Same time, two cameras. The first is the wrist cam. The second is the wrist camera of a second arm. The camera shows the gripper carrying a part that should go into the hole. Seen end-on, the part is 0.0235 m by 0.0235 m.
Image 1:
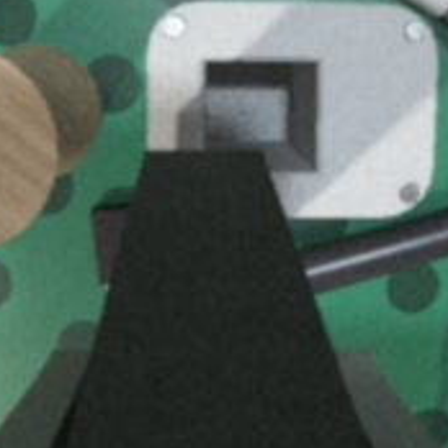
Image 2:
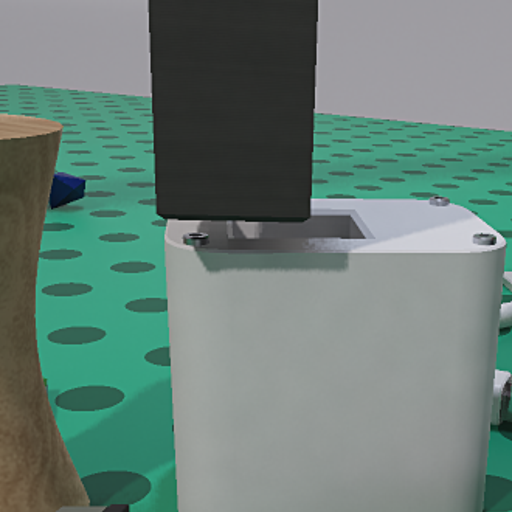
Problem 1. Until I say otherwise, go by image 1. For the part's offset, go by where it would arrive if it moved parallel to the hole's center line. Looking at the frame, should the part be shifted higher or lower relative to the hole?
Higher
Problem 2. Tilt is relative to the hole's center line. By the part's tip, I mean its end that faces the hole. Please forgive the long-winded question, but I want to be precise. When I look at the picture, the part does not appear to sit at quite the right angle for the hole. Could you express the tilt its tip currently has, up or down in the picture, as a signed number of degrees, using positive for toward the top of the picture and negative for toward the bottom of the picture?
+4°
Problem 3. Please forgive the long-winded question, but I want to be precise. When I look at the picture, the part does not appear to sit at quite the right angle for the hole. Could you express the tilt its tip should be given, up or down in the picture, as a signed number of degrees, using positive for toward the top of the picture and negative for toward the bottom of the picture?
-4°
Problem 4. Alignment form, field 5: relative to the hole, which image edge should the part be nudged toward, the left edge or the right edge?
Right edge
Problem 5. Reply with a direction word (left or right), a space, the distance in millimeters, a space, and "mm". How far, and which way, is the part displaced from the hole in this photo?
left 12.1 mm
